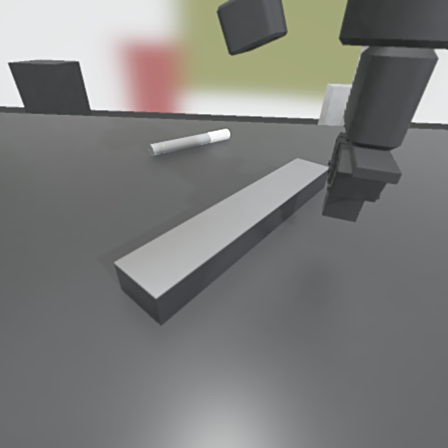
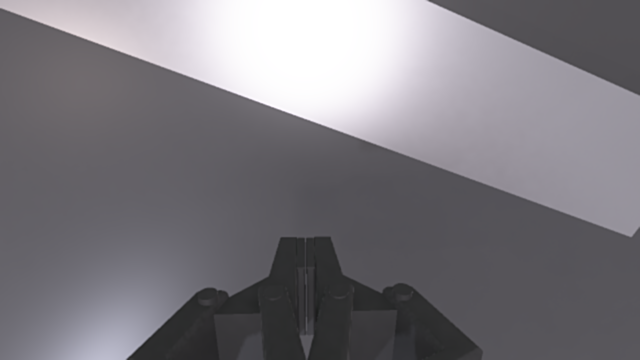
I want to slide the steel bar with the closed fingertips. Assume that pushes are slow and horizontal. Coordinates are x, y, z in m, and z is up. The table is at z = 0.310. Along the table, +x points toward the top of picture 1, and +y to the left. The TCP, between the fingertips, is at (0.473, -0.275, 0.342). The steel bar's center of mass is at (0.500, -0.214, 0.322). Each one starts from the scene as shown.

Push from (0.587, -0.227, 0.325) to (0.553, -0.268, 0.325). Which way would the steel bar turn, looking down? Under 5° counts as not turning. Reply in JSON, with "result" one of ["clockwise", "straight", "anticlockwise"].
{"result": "clockwise"}

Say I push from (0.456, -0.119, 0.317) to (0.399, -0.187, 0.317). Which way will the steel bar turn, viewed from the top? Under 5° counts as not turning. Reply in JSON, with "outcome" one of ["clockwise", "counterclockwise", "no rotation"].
{"outcome": "counterclockwise"}

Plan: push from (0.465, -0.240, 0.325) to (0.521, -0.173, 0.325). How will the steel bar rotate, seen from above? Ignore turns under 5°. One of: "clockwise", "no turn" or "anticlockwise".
clockwise
